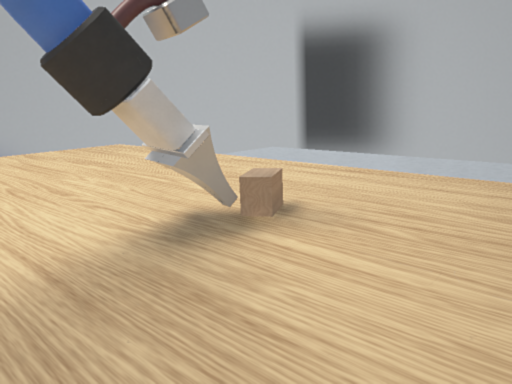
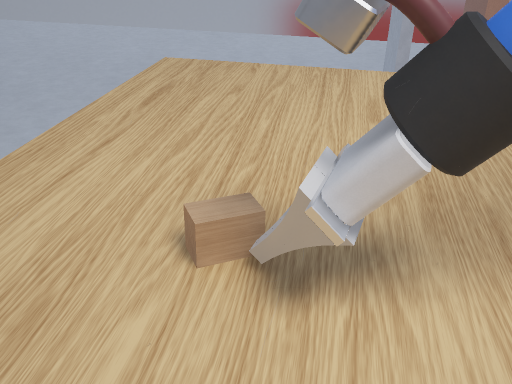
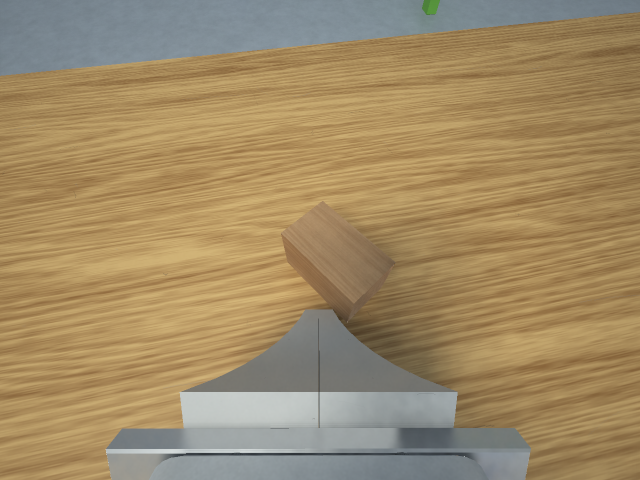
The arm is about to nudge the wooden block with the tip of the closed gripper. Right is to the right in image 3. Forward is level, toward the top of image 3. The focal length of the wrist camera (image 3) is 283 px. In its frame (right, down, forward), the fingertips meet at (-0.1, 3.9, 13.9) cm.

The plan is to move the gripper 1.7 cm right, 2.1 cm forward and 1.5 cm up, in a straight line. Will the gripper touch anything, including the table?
Yes.

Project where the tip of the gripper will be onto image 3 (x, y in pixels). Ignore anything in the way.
(354, 268)

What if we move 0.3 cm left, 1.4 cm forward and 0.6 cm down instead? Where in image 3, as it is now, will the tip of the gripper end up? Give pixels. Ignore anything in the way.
(312, 296)

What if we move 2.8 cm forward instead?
(319, 267)

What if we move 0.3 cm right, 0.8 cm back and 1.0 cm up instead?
(325, 331)

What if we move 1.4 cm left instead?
(291, 319)

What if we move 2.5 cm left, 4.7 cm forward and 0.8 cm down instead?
(276, 243)
